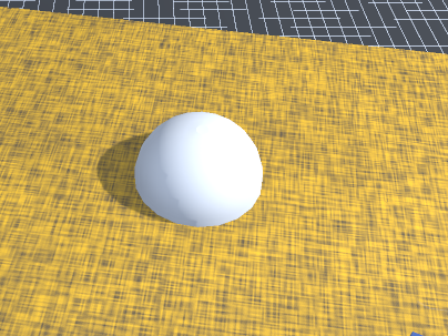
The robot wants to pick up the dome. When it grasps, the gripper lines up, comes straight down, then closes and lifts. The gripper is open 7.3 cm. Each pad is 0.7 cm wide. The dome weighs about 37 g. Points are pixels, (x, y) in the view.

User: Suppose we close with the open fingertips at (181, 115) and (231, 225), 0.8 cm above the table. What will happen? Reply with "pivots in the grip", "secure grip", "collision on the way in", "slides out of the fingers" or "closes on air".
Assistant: secure grip
